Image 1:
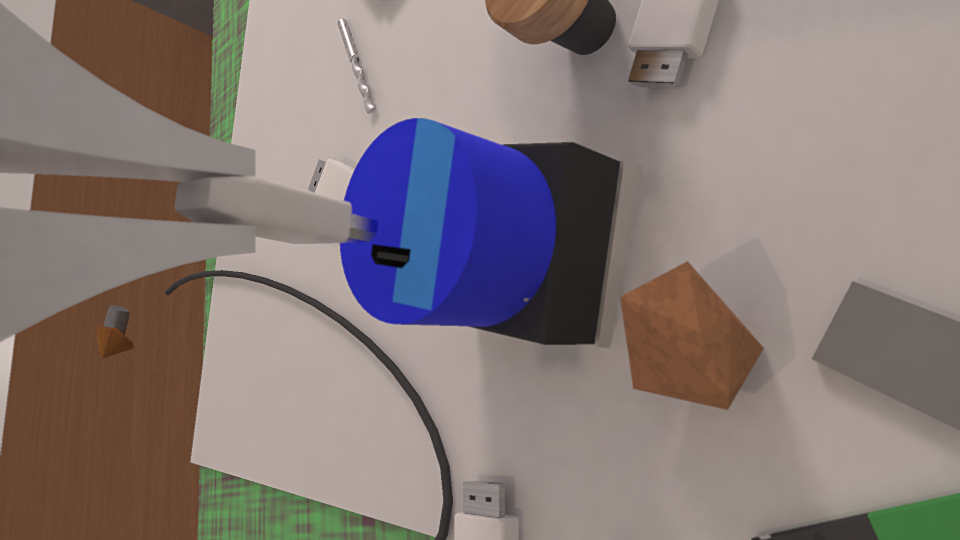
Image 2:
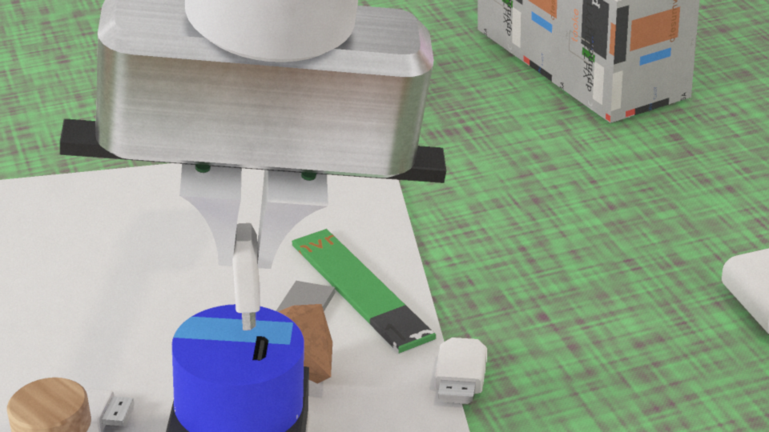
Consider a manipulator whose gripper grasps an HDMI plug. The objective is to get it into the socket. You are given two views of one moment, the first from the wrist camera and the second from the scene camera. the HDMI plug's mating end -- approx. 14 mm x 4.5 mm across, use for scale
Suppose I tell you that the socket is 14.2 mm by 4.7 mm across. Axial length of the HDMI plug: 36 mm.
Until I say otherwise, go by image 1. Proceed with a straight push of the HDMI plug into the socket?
Not yet. Tilt the HDMI plug's rear end 3 degrees toward the bottom of the picture and 3 degrees to the far side, pivoting on its leading end. Turn it 6 degrees clockwise, as seen from its rear end. Move the HDMI plug 4.3 mm toward the bottom of the picture and 1.7 mm to the far side. Then push it straight in.
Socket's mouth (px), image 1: [389, 256]
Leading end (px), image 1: [356, 232]
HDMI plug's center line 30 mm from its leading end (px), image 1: [226, 202]
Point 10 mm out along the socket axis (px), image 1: [354, 251]
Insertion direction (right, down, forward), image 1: [0.67, 0.08, 0.74]
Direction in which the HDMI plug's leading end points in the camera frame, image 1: [0.63, 0.13, 0.76]
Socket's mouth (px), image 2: [261, 348]
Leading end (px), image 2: [249, 319]
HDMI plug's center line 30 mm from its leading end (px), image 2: [244, 247]
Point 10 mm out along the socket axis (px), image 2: [261, 326]
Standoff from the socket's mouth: 11.4 mm
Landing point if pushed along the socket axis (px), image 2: [249, 344]
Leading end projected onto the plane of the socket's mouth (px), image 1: [396, 238]
